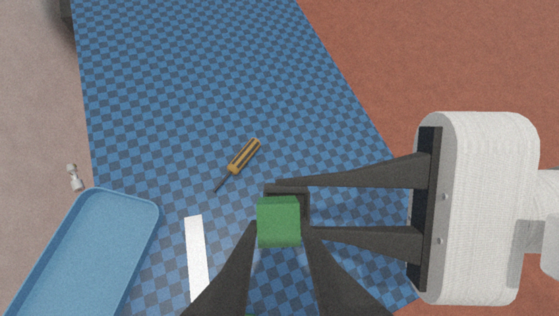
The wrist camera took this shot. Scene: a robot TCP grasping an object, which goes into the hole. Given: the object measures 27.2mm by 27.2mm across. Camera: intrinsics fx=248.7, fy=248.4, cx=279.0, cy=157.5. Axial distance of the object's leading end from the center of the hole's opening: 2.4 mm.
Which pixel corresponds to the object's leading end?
(277, 214)
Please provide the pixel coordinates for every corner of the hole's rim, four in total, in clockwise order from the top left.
(268, 194), (305, 195), (304, 230), (267, 230)
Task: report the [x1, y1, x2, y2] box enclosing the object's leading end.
[258, 195, 296, 233]
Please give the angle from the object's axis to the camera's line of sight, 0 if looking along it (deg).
13°
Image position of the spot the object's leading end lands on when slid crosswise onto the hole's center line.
(286, 214)
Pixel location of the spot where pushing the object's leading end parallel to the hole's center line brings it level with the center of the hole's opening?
(277, 213)
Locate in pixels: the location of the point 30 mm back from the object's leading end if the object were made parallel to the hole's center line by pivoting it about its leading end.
(278, 231)
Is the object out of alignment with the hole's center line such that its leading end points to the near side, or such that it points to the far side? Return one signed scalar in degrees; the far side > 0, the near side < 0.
+8
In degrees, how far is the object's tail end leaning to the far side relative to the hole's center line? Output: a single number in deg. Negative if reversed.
-8
